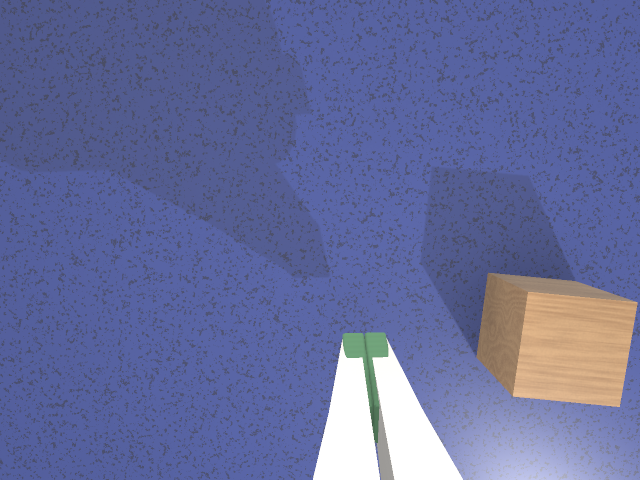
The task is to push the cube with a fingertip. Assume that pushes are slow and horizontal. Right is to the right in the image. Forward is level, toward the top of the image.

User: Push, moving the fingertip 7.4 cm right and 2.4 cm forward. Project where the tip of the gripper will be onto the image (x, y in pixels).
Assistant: (564, 286)

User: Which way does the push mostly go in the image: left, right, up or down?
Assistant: right

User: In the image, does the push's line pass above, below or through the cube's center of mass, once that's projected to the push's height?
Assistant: Above it

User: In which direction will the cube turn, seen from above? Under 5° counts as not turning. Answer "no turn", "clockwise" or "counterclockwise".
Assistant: clockwise

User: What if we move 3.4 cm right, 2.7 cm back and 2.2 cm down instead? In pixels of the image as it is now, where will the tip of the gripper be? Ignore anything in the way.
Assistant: (437, 393)

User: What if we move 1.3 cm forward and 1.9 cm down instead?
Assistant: (360, 303)
